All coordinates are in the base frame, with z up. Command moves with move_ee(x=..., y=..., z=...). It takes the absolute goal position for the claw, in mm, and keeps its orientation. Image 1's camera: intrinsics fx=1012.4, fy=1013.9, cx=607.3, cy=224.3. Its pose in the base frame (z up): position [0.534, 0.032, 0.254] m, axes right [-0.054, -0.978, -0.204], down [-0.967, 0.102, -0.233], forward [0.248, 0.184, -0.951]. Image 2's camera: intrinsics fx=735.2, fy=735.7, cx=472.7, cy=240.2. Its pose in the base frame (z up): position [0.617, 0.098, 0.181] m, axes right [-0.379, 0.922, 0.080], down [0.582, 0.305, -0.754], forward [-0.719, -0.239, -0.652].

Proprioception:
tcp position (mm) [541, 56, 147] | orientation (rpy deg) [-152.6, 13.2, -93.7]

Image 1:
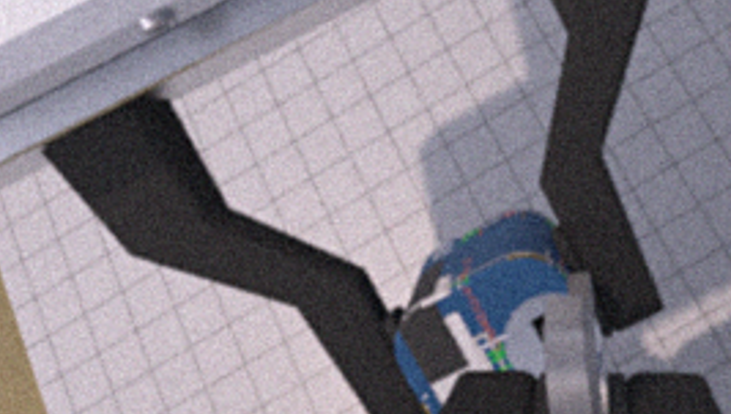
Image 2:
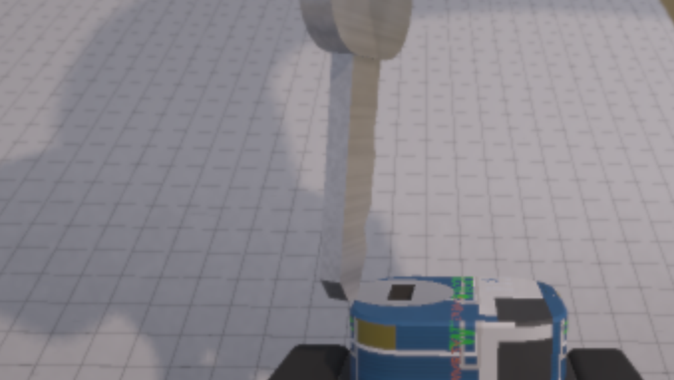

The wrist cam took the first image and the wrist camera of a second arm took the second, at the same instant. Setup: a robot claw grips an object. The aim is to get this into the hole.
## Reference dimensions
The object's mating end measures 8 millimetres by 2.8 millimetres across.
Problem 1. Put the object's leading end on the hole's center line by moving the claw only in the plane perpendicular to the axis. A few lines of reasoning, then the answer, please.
Now at [541, 56, 147]
Move by [-6, 5, -2]
x: 541 - 6 = 535
y: 56 + 5 = 61
z: 147 - 2 = 145
Answer: move_ee(x=535, y=61, z=145)
